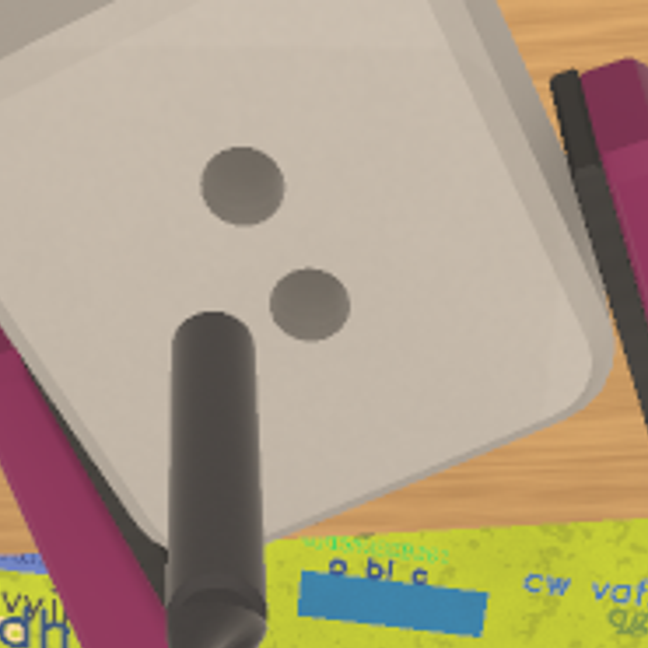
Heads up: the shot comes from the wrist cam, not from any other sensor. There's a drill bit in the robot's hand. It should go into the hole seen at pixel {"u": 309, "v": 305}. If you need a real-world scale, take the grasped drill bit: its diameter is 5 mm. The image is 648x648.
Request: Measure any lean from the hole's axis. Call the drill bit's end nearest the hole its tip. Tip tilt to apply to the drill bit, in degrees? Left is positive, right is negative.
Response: -3°
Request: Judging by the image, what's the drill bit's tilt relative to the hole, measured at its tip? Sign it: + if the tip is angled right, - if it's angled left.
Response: -3°
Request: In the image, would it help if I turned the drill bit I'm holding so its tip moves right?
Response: Yes
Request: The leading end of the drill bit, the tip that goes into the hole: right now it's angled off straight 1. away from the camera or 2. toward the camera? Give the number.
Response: 1
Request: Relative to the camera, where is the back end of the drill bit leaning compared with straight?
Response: Toward the camera
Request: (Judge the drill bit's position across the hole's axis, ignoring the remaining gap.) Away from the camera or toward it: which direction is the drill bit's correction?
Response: Away from the camera.
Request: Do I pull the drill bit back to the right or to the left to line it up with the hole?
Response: right
